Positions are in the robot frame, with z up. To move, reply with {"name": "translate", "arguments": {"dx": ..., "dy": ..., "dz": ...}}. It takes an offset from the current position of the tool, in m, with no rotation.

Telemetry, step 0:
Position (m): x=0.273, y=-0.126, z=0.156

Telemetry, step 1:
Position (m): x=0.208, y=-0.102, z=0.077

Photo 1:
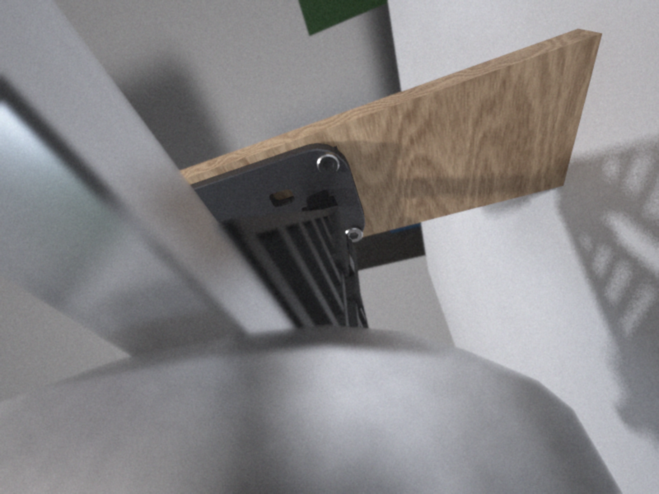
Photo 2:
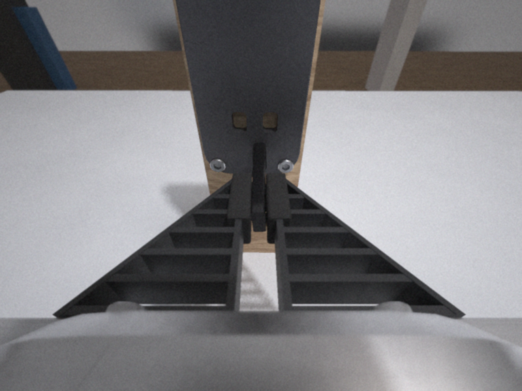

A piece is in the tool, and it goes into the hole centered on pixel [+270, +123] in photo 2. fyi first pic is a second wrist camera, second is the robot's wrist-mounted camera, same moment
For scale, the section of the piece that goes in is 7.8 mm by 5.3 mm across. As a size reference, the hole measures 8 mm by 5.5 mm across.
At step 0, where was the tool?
x=0.273, y=-0.126, z=0.156
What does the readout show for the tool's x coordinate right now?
0.208 m
